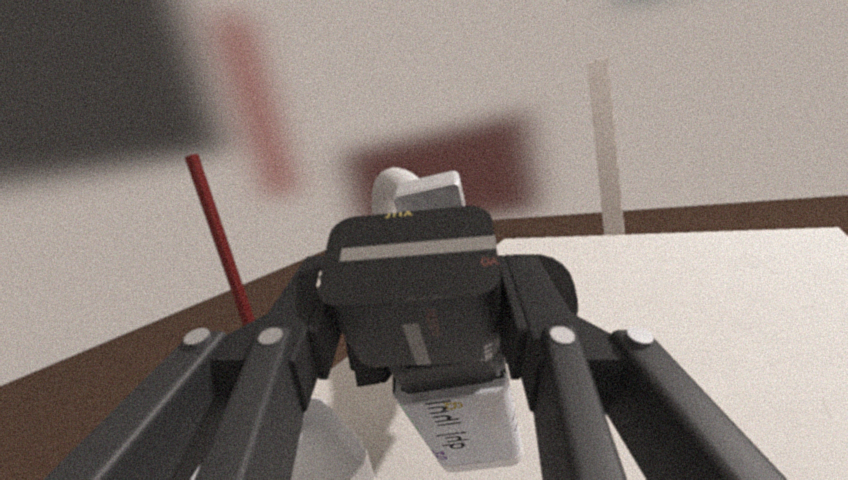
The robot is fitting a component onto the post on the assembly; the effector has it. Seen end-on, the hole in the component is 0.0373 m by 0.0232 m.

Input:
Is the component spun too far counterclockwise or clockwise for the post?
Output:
Clockwise

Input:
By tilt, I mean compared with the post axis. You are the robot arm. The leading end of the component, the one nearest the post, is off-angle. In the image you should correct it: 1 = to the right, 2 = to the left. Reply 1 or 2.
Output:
1

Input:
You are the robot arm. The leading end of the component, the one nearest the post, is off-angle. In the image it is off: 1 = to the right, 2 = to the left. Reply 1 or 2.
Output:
2

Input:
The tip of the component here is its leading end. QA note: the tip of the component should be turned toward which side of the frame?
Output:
Right

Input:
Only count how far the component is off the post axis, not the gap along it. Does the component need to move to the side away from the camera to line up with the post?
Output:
Yes

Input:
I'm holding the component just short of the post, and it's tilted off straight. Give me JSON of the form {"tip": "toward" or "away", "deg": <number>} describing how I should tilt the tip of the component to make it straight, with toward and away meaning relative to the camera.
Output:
{"tip": "toward", "deg": 7}
